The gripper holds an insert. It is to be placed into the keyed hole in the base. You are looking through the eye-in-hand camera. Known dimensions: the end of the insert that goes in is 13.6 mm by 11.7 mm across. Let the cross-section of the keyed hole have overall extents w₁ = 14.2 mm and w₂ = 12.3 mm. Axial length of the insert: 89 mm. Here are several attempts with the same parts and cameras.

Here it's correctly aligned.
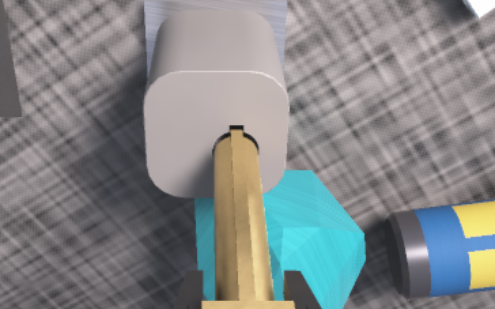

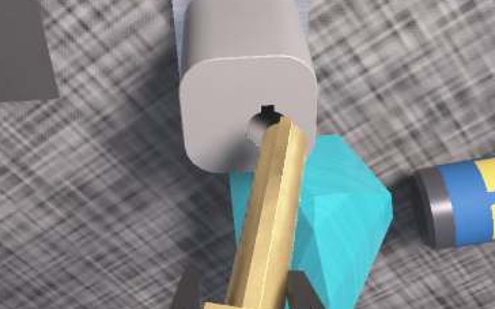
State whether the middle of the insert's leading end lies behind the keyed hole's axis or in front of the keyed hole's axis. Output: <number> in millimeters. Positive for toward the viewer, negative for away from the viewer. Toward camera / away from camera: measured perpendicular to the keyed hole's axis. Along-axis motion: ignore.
5.7
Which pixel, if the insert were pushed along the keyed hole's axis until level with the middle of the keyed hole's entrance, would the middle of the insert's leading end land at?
[280, 110]

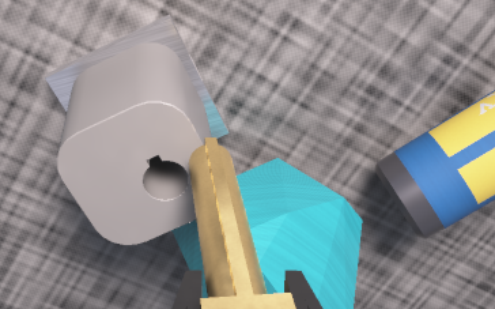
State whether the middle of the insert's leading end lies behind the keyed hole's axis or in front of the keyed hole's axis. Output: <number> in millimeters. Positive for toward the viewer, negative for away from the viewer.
4.1
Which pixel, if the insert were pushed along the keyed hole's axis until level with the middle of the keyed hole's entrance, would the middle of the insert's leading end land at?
[210, 161]

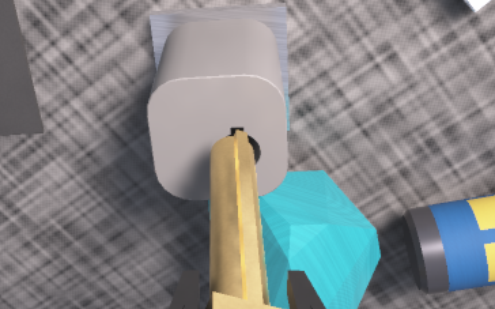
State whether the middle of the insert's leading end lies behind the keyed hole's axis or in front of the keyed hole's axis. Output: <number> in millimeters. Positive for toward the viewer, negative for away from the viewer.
4.3
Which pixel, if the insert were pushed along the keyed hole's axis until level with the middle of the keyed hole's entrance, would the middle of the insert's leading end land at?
[232, 139]

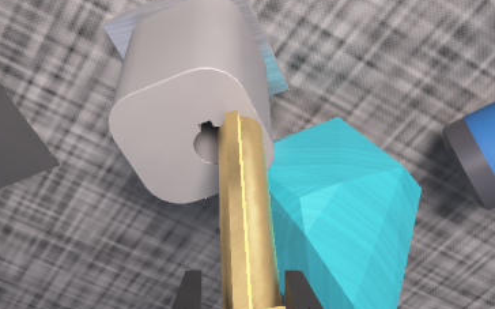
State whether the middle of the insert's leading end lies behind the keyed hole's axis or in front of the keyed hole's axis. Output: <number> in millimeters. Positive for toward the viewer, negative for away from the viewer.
4.7
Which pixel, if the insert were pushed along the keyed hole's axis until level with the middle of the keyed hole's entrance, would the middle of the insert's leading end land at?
[240, 131]

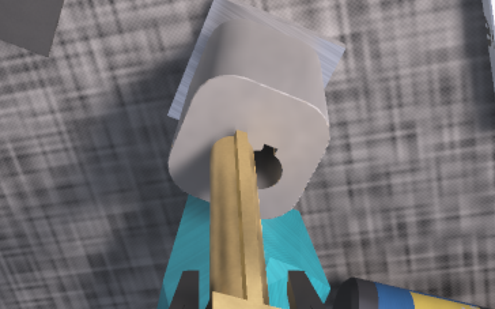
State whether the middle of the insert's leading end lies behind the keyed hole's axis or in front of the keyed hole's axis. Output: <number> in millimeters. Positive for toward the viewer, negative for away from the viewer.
4.9
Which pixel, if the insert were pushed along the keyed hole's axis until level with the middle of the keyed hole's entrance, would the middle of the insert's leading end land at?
[232, 152]

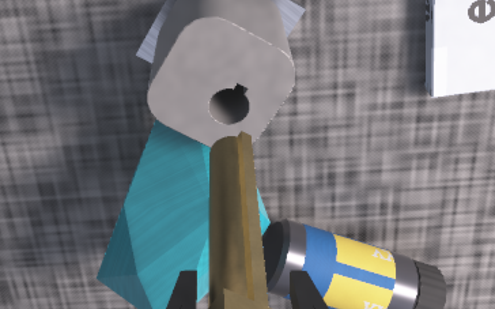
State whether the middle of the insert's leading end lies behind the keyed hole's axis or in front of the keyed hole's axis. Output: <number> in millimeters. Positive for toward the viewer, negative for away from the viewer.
0.3
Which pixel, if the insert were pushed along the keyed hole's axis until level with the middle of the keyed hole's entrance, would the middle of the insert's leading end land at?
[228, 106]
